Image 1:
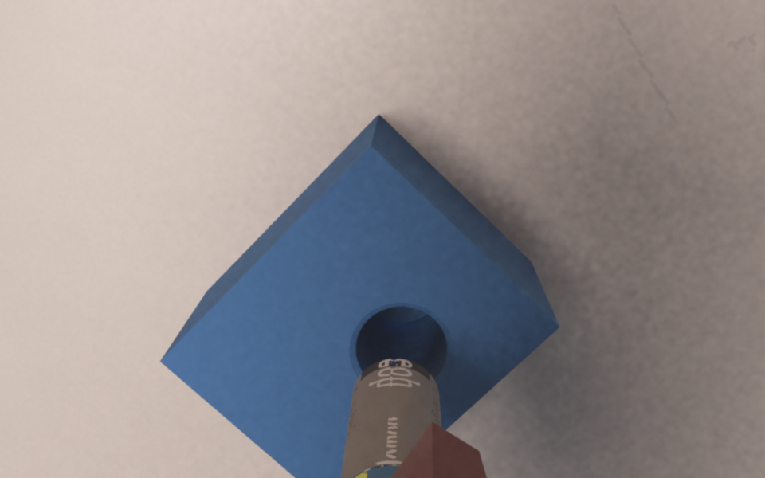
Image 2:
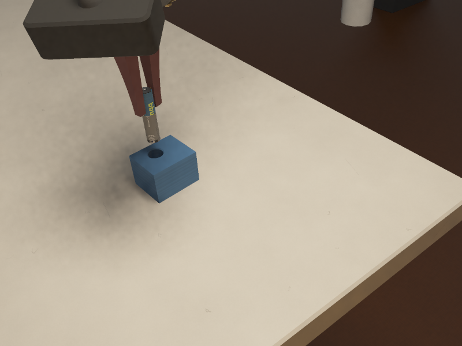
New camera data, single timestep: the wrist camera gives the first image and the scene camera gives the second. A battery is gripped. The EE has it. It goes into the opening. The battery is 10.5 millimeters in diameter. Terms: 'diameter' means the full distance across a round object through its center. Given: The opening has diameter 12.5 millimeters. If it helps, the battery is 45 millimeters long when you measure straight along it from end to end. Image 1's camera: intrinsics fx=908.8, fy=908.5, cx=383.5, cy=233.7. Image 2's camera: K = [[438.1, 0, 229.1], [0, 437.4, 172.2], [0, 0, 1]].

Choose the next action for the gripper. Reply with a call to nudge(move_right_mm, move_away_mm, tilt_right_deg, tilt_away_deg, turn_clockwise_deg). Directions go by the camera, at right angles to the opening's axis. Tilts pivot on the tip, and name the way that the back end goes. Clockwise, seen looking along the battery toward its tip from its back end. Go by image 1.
nudge(0.5, -0.5, 0, 0, 0)
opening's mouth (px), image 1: x=401, y=352
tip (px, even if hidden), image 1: x=395, y=397
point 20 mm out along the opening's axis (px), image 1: x=399, y=420
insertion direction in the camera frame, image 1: [0.03, -0.26, 0.96]
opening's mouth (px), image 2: x=155, y=153
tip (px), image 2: x=153, y=139
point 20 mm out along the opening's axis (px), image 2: x=151, y=132
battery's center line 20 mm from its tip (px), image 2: x=149, y=118
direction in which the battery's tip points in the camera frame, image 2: [0.04, 0.77, 0.63]
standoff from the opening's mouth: 12.7 mm
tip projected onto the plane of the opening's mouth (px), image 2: x=156, y=152
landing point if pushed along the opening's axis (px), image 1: x=397, y=355
